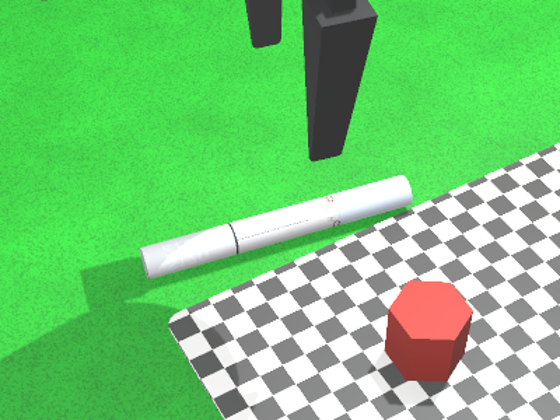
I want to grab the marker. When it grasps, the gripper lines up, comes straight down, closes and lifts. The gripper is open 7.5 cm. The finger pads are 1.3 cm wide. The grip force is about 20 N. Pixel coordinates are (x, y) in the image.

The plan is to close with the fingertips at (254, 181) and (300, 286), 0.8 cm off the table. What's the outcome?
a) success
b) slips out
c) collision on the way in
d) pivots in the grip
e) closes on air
a
